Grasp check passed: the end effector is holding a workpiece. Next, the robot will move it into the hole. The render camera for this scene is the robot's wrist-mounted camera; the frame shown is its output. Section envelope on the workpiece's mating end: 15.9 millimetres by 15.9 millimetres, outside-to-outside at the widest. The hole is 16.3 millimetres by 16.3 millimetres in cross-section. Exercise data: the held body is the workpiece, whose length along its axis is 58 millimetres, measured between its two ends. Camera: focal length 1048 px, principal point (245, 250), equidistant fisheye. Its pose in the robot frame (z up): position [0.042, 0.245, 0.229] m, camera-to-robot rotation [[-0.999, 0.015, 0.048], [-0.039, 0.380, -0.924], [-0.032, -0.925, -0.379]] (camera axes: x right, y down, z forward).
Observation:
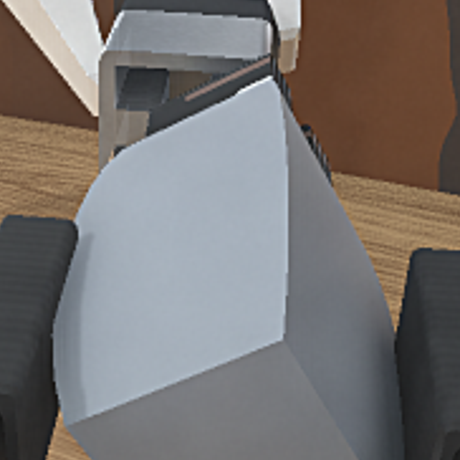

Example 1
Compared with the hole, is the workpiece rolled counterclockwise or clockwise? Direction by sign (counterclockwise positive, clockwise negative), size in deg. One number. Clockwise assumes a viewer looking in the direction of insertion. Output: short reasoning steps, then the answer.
Across its tip, its midline runs from (185, 158) to (297, 106)
Matched to the hole, that would run from (178, 129) to (303, 136)
So it's rolled about 31° counterclockwise
Answer: 31

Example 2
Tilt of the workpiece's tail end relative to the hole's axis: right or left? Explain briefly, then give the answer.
Tip at (240, 132)
50 mm back along its center line: (236, 406)
If it were straight, that would be at (217, 406)
The difference has a component of 18.4 px right
At about 12.53 px/mm, that's 18.4 / 12.53 = 1.5 mm
Its tail end leans asin(1.5 / 50) = 2° that way, so its tip points left
Answer: Right

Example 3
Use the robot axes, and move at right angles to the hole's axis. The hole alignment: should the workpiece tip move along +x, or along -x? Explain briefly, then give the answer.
Move right ≈ -7.1 mm, along [-0.98, -0.03, -0.18]
Move farther from the camera ≈ 1.2 mm, along [0.18, -0.17, -0.97]
x: -7.1 × -0.98 + 1.2 × 0.18 = 7.2 mm
Answer: +x

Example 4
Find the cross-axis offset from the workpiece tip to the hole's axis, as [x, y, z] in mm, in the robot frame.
[7.2, 0.0, 0.1]

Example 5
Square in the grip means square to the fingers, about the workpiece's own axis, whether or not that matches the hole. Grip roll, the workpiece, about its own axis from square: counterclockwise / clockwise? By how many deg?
Counterclockwise, 31°

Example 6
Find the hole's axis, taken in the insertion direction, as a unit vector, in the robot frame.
[0.00, -0.99, 0.17]

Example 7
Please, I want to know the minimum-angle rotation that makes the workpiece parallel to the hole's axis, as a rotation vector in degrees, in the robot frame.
[0, 0, -2]

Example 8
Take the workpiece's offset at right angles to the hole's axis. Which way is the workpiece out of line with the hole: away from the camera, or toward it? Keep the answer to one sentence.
It is out of line toward the camera.

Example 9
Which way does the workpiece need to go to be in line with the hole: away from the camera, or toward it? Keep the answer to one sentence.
It needs to go away from the camera.
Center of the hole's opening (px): (181, 132)

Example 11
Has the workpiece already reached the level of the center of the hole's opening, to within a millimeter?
Yes
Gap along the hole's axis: 0.5 mm
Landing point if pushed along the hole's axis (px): (240, 131)
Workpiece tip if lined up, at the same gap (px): (180, 133)
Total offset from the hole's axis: 7.2 mm
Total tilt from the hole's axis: 2°
